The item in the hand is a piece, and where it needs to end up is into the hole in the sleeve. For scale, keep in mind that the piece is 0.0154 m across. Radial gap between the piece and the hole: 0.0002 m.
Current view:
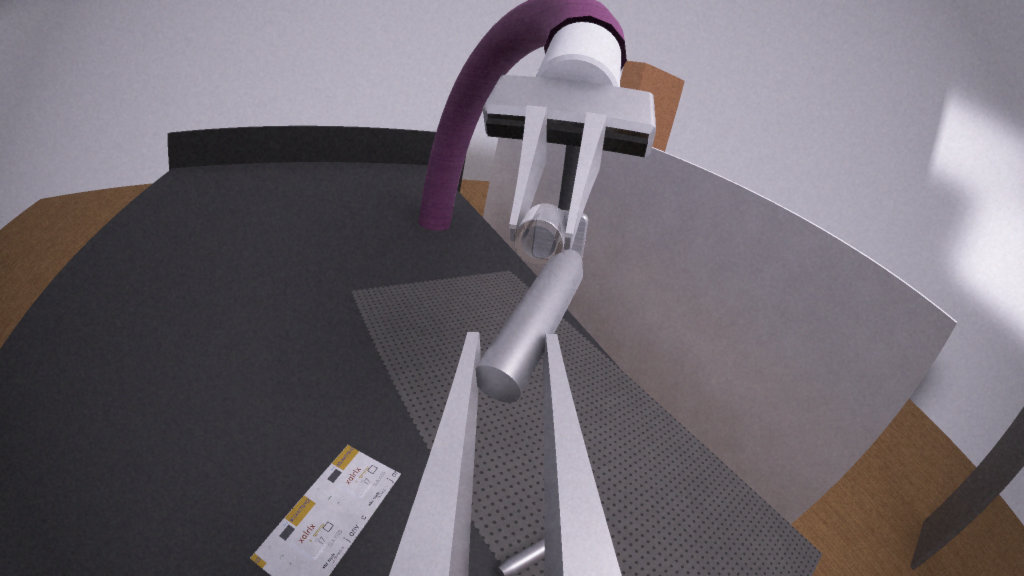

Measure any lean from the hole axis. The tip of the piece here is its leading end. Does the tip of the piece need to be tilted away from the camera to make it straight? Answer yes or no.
yes
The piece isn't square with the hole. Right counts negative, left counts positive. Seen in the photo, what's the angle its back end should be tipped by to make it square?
-9.2°
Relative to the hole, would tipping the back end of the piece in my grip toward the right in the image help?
Yes
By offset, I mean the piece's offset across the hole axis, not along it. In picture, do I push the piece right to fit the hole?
No
